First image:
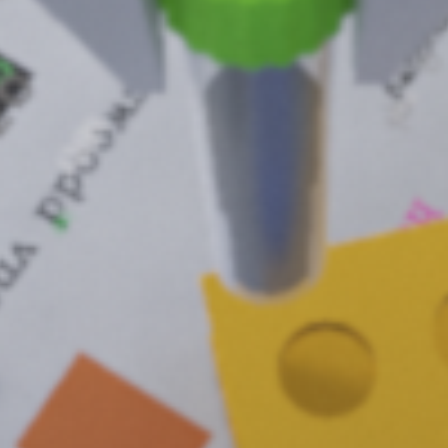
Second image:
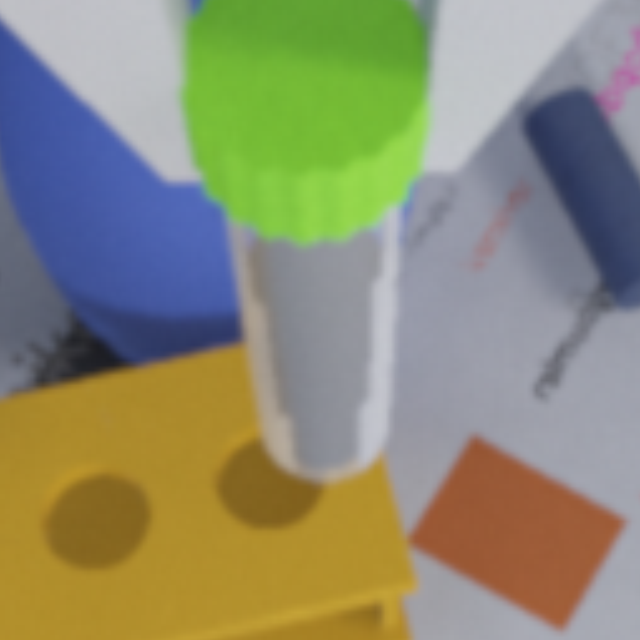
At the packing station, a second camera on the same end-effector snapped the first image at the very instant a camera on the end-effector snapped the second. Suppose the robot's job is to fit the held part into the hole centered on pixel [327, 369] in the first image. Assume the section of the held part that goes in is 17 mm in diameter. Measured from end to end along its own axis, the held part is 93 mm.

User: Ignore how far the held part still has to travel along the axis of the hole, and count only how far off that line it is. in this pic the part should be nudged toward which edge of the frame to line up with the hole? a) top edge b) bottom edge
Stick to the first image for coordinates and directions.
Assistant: b

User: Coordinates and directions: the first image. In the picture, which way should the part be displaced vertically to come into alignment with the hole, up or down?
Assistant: Down

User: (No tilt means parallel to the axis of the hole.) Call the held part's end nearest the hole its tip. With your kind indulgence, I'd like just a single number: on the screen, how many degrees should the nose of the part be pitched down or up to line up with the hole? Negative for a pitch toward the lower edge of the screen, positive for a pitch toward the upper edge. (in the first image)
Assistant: +2°

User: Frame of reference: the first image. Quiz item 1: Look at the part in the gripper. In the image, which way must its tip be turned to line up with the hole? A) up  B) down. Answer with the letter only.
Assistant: A

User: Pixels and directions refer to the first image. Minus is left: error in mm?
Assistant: -10.1 mm

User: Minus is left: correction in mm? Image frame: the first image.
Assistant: 10.1 mm

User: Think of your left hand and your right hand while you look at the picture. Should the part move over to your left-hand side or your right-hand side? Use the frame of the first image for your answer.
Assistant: It should move over to the right-hand side.
